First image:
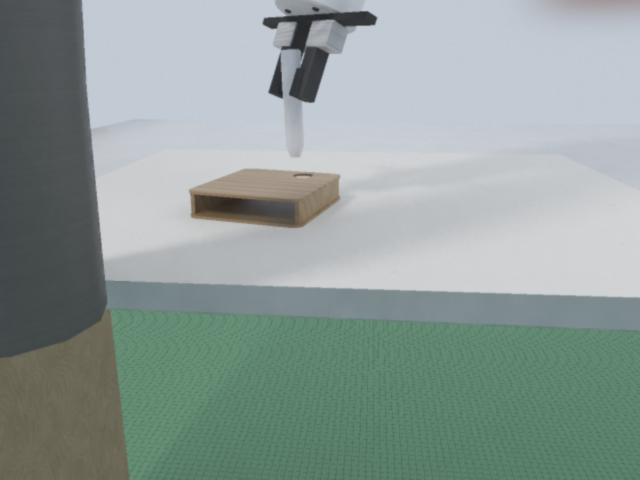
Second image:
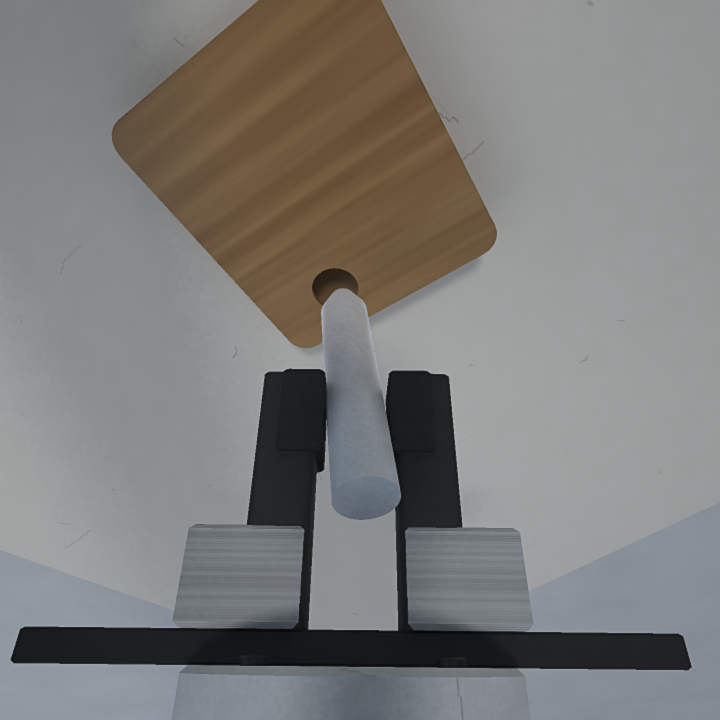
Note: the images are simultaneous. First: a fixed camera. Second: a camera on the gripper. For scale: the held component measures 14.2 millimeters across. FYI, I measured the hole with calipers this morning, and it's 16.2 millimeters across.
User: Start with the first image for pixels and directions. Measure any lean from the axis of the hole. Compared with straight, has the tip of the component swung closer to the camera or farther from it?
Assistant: closer
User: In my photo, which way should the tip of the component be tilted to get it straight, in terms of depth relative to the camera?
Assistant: Away from the camera
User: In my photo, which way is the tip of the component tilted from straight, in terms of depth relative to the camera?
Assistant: Toward the camera
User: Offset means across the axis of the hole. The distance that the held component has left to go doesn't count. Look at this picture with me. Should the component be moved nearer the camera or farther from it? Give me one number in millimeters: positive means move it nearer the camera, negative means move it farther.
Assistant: -0.6 mm
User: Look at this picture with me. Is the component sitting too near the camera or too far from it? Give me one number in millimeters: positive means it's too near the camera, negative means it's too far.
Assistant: +0.6 mm
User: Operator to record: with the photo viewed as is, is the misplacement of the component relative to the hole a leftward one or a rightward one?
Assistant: Leftward
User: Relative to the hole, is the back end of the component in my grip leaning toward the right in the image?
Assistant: No
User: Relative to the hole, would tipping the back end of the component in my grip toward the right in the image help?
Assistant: Yes
